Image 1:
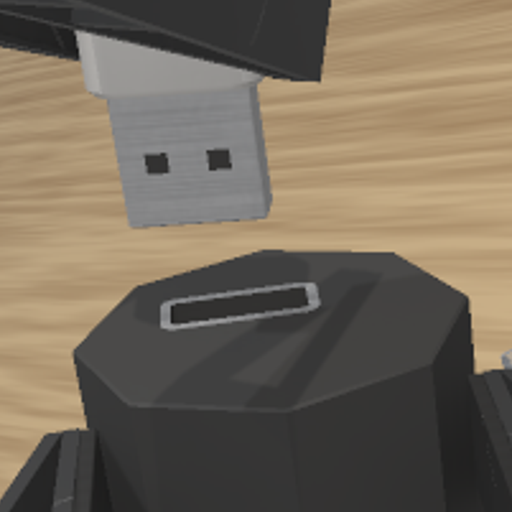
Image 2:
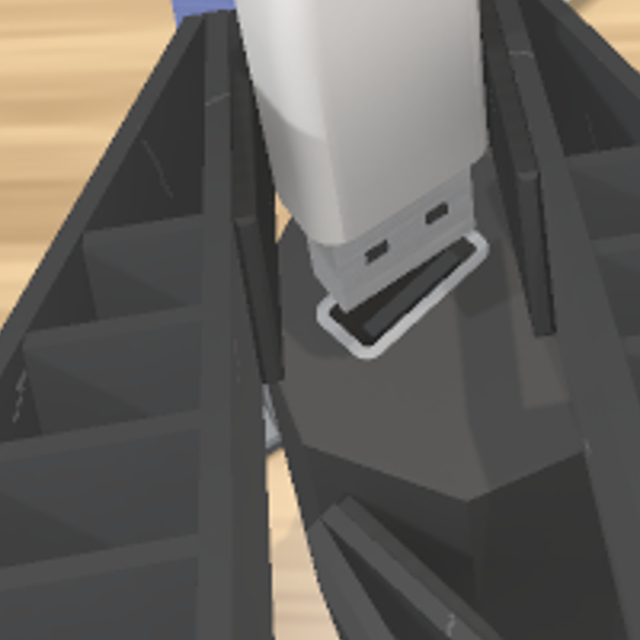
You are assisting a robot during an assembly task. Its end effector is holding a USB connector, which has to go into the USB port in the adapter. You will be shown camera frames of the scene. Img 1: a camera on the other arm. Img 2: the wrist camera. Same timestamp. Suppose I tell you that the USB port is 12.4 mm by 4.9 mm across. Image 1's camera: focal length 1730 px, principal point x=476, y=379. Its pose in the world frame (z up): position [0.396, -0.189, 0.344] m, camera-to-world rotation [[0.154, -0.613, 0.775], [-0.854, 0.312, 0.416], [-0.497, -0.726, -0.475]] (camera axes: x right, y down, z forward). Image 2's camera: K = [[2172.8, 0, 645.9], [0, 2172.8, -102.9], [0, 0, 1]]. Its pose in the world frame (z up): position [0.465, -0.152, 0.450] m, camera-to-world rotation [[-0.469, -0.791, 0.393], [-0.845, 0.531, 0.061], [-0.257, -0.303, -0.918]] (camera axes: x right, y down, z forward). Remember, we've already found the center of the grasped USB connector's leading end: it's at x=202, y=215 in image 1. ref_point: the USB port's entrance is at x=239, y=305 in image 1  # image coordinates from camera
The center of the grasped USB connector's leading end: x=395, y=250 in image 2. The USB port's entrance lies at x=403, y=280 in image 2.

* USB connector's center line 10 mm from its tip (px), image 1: x=184, y=104
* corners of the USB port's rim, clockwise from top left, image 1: x=170, y=304, x=305, y=286, x=309, y=307, x=171, y=325
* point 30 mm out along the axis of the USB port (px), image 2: x=373, y=67
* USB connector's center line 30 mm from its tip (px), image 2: x=362, y=17
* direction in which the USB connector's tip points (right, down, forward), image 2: [-0.02, 0.63, 0.77]
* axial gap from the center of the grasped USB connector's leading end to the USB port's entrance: 9.8 mm
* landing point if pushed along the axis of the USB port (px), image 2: x=404, y=313
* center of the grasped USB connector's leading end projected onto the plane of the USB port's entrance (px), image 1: x=218, y=318
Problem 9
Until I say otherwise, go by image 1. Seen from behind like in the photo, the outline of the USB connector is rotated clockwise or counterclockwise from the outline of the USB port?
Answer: clockwise
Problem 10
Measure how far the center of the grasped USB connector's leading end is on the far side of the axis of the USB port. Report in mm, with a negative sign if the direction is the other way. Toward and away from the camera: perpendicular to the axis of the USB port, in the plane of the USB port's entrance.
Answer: -2.1
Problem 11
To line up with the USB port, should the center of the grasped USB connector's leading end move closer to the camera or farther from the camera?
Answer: farther
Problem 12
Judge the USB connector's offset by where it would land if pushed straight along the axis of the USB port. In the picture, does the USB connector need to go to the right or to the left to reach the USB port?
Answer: It needs to go to the right.
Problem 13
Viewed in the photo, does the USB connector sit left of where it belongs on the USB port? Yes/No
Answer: Yes
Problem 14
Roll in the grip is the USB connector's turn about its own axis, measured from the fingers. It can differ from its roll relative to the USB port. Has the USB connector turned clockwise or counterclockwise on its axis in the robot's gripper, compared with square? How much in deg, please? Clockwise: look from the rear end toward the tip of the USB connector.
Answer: counterclockwise, 27.2°
